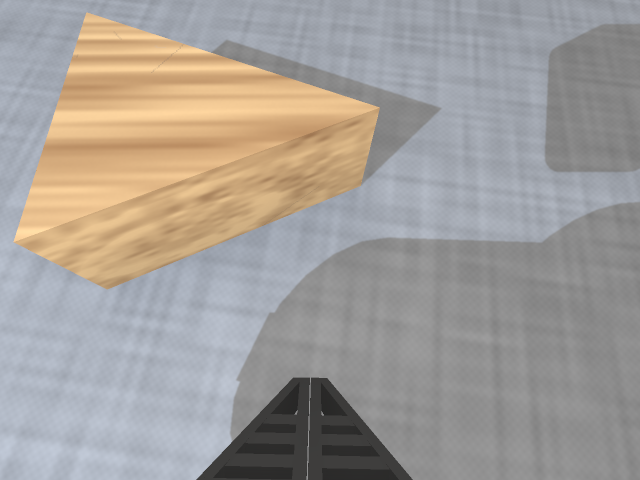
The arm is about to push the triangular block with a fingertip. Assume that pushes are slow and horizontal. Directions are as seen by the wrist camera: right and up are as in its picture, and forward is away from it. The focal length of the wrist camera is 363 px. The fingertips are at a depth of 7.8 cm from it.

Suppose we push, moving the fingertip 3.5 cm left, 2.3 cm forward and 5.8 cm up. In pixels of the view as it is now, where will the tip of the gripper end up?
(187, 147)

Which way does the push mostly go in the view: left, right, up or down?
up

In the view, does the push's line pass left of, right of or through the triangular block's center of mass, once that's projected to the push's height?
Through it

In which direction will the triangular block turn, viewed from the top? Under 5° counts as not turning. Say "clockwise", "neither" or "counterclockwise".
neither
